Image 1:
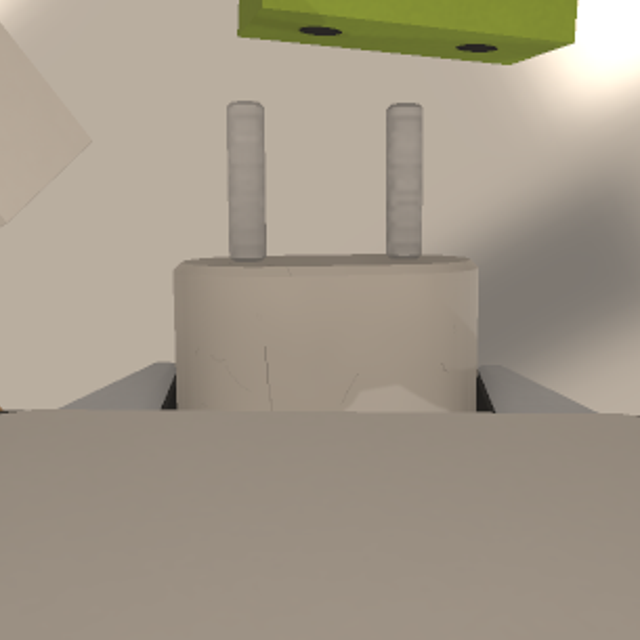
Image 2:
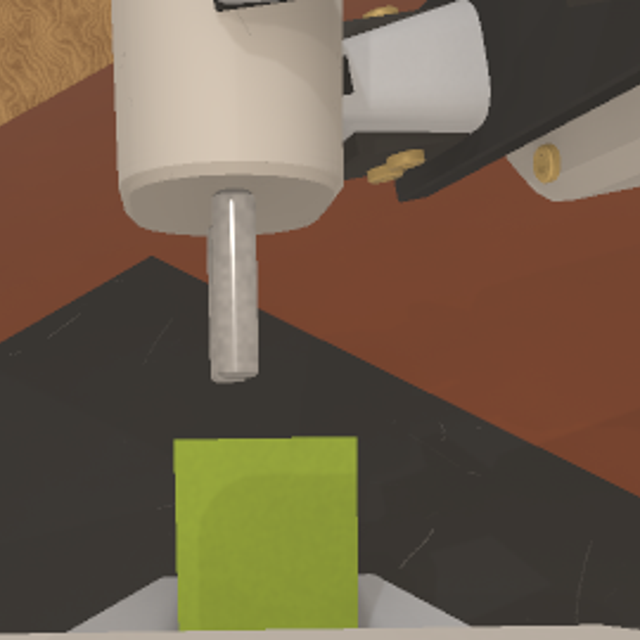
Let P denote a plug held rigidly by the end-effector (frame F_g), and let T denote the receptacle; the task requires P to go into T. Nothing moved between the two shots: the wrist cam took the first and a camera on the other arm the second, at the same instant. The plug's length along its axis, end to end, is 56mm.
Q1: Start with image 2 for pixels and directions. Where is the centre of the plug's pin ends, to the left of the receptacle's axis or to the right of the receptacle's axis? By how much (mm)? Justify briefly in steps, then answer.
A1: Tip at (233, 379), receptacle at (265, 443)
Gap along the axis ≈ 7.4 mm
Pushed straight in, it lands at (234, 446)
Its miss has a component of 31.2 px to the left
Scale that way ≈ 9.13 px/mm
Offset = 31.2 / 9.13 = 3.4 mm
Final answer: 3.4 mm left

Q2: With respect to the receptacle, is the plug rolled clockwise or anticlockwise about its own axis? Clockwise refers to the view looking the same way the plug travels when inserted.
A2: Anticlockwise

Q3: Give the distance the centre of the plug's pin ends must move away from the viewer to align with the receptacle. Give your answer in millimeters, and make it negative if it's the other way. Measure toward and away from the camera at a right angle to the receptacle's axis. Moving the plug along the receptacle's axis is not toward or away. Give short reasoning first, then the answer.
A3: Image 2: tip at (233, 379), receptacle at (265, 443)
Image 1: tip at (326, 103), receptacle at (400, 39)
Let g be the gap along the axis, d the offset away from image 2's camera, and s the offset to the right in image 2
s ≈ -3.4 mm
In image 2 it looks 7.2 mm out along the axis: 1.0 g - 0.03 d = 7.2
In image 1 it looks -8.2 mm across the axis (right is positive): -0.95 d + 0.3 s = -8.2
Solving: g = 7.4 mm, d = 7.6 mm
Final answer: -7.6

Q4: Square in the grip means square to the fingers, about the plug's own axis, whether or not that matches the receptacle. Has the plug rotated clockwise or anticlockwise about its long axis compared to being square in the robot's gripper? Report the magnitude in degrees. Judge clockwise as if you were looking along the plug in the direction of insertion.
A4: 10 degrees clockwise

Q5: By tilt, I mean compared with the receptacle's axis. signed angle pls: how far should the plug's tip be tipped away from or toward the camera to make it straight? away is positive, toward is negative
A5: -4°

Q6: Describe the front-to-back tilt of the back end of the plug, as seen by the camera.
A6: Leaning toward the camera

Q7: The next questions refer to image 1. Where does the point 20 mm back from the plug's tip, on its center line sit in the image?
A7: (327, 273)

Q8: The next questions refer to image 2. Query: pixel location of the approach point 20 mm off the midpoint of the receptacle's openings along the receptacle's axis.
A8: (262, 250)

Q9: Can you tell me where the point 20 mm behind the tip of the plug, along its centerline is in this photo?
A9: (228, 194)

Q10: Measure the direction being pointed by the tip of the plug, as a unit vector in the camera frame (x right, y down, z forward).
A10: [0.02, 0.99, 0.16]

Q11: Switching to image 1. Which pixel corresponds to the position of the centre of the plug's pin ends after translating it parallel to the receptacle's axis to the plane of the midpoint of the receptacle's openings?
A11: (329, 38)
